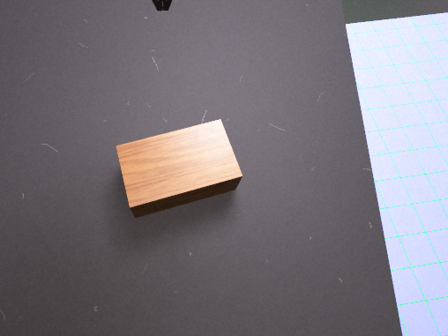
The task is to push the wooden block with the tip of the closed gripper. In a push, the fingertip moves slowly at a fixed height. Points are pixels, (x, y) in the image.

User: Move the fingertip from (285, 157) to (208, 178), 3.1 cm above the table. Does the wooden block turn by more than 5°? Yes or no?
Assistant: Yes

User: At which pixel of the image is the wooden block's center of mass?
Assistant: (178, 168)

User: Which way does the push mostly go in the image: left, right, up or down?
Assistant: left
